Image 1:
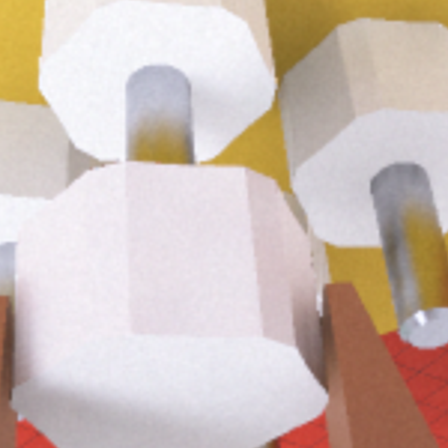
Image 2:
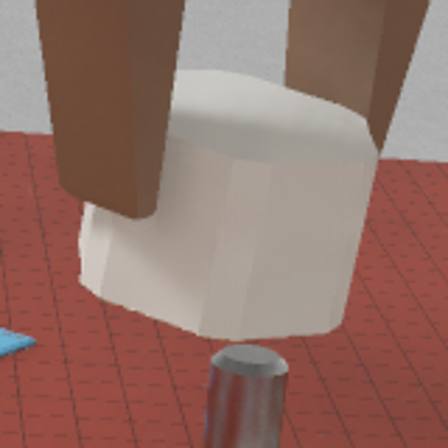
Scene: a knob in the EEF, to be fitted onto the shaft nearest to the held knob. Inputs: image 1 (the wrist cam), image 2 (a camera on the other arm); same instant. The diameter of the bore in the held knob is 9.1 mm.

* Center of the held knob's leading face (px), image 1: (163, 241)
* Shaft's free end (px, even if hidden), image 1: (163, 247)
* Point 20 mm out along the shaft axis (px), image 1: (167, 385)
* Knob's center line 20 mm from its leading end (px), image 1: (171, 400)
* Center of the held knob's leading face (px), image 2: (207, 284)
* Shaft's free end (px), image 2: (250, 354)
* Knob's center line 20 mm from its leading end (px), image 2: (241, 119)
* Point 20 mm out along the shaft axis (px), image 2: (269, 181)
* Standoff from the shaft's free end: 0.0058 m
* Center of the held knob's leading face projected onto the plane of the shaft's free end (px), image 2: (202, 333)
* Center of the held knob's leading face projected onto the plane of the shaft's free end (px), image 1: (162, 203)

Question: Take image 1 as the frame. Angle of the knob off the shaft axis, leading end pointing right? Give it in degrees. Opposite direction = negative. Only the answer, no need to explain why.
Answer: -1

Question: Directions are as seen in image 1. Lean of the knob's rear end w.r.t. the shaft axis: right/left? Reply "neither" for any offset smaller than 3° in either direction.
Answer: neither

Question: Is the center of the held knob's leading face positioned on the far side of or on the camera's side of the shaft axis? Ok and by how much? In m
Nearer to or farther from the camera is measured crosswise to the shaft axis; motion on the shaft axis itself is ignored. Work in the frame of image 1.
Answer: Camera's side, 0.0079 m

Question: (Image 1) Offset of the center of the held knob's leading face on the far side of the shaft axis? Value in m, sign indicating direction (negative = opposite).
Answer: -0.0079

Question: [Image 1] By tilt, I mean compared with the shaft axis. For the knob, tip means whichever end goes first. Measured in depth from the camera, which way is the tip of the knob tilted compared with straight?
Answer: Toward the camera

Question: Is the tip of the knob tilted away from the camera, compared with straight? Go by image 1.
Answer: No

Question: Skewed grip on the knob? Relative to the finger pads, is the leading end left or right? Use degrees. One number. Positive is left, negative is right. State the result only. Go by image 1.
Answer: 1

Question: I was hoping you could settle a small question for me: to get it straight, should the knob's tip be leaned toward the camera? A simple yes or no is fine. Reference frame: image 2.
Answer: Yes

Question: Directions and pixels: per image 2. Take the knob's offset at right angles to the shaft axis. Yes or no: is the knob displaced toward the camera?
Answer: No

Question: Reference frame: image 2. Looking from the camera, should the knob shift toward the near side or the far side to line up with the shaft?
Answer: Near side
